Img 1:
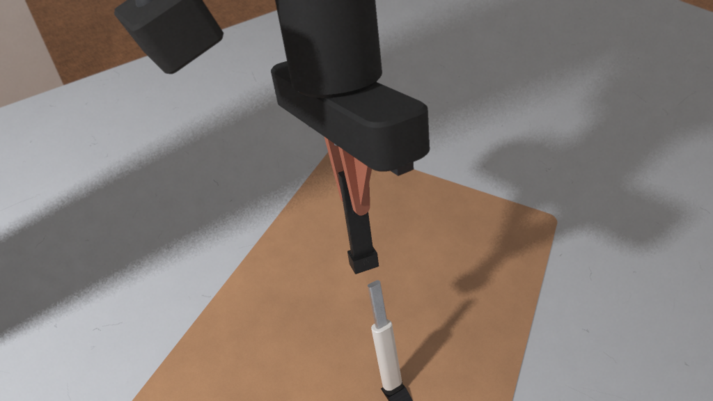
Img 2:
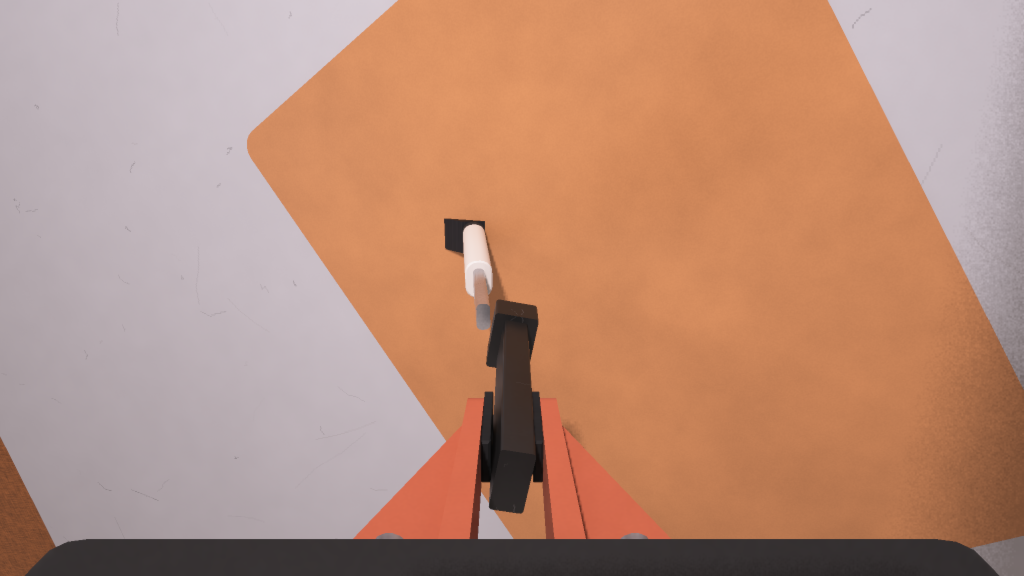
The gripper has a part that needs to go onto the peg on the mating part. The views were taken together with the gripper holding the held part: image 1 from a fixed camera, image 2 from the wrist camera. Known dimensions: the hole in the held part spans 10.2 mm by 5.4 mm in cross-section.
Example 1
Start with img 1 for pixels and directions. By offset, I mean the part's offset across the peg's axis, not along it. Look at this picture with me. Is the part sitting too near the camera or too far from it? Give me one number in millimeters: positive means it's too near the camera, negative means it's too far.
-7 mm
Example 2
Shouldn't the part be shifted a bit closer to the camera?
Yes
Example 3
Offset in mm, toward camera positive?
-7 mm
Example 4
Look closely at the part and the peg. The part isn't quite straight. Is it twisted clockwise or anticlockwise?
clockwise
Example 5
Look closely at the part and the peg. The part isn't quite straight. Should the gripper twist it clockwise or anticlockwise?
anticlockwise
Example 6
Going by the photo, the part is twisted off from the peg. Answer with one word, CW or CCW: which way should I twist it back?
CCW
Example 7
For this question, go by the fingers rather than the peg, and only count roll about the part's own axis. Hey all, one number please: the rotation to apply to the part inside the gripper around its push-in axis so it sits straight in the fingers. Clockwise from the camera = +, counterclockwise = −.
-10°
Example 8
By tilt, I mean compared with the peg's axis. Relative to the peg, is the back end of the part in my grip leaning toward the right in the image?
Yes
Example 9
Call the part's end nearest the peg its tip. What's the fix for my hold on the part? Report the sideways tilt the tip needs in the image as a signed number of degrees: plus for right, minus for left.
2°
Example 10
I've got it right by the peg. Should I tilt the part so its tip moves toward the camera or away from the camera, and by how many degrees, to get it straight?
Tip toward the camera, 5°
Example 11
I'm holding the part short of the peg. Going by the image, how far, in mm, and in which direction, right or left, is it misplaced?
4 mm, left
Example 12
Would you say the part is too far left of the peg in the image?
Yes
